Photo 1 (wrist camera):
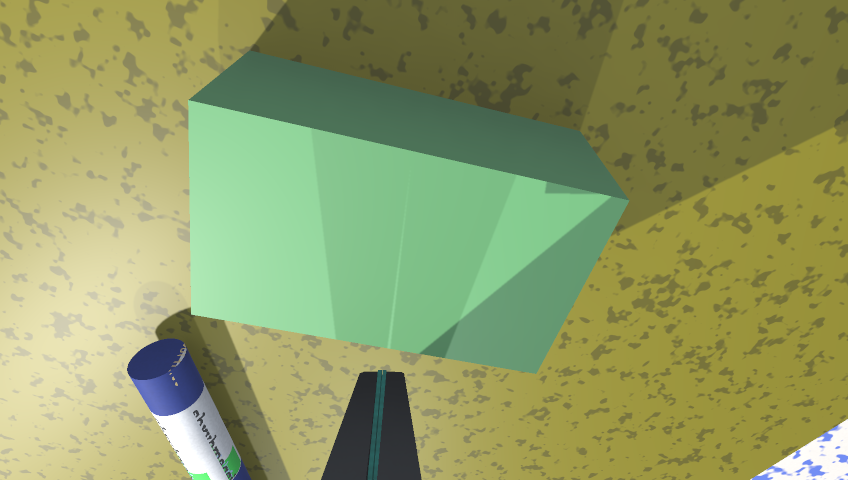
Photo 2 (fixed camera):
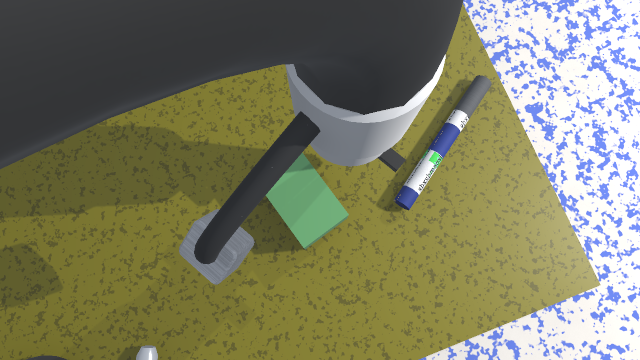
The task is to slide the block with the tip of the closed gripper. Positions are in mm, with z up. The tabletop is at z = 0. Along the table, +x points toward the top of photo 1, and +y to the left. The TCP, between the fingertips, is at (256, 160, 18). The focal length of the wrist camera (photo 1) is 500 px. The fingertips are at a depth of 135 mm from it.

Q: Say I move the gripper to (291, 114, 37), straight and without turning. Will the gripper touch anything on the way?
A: Yes

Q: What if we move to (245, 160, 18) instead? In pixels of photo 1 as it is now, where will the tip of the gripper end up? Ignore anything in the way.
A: (384, 406)
